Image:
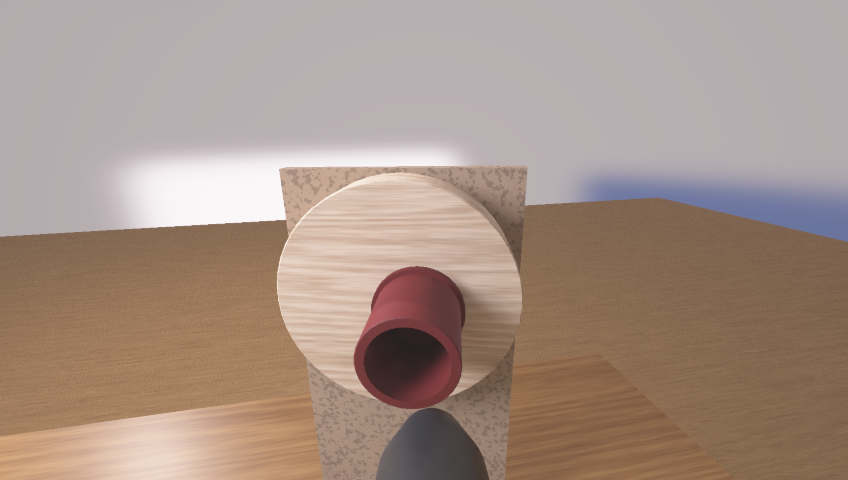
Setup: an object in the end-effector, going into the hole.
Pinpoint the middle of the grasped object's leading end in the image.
(431, 440)
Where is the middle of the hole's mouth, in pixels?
(407, 365)
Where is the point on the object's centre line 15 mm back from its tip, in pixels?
(432, 472)
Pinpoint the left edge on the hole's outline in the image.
(363, 359)
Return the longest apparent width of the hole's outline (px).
88 px
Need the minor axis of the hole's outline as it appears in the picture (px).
73 px
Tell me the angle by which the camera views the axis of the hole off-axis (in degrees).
38 deg
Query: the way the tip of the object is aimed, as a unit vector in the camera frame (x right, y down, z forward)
[0.01, 0.01, 1.00]
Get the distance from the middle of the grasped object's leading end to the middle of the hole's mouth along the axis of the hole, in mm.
16 mm
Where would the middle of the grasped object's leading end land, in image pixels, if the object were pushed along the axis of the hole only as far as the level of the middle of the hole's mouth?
(434, 400)
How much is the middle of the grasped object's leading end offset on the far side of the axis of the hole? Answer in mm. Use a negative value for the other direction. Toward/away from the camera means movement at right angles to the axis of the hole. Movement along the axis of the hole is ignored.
12
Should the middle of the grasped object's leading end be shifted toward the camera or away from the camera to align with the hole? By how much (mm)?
toward, 12 mm
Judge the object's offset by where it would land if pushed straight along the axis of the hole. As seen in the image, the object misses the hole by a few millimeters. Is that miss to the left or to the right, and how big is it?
To the right, 11 mm
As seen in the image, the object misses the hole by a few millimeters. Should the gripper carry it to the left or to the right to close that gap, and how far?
To the left, 11 mm
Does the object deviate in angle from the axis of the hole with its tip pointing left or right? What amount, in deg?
left, 2 deg
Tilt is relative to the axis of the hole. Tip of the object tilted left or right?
Left
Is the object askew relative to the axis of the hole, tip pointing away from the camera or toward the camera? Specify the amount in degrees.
away, 19 deg
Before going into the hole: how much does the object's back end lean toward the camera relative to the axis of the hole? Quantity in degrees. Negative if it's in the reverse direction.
19
